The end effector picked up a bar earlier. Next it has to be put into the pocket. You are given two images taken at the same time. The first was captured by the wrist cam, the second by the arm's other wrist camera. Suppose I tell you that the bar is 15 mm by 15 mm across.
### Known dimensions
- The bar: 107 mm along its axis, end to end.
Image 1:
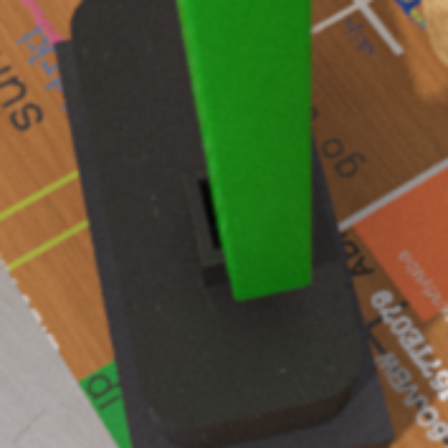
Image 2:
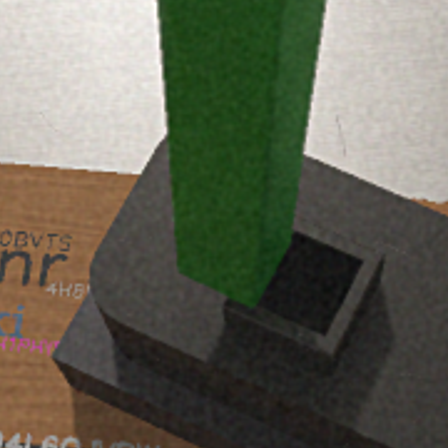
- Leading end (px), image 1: [266, 258]
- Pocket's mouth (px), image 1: [244, 206]
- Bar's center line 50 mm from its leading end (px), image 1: [249, 87]
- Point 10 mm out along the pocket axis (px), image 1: [243, 181]
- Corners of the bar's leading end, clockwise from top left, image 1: [220, 233], [295, 216], [313, 284], [236, 301]
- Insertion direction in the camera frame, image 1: [0.00, 0.25, 0.97]
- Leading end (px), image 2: [234, 254]
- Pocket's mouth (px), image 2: [304, 280]
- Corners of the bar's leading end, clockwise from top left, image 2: [215, 200], [292, 238], [254, 309], [175, 271]
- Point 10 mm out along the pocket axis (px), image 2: [304, 253]
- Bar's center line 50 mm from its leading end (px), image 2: [241, 72]
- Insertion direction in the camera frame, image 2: [0.00, 0.25, 0.97]
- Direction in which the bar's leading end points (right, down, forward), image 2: [-0.08, 0.25, 0.97]
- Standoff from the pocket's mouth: 1.6 mm
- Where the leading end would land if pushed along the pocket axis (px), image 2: [235, 258]
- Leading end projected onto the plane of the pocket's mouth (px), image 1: [265, 262]

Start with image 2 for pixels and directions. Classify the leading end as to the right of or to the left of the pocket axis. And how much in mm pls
Left, 11.6 mm

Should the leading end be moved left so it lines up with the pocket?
No

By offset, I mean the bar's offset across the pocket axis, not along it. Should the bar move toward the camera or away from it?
toward

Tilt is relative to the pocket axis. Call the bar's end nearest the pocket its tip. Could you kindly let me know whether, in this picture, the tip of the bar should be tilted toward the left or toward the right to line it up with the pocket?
The tip should be tilted toward the right.

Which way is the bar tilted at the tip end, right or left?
Left

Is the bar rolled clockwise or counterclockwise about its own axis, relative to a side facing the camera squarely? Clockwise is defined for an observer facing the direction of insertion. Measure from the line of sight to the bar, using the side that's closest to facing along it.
Clockwise

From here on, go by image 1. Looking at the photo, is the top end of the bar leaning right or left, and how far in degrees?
Left, 3°

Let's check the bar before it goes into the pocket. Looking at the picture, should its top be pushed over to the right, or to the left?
Right

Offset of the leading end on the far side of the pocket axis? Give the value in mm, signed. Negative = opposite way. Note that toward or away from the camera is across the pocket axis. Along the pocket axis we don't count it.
-11.9

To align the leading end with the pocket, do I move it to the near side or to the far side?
Far side
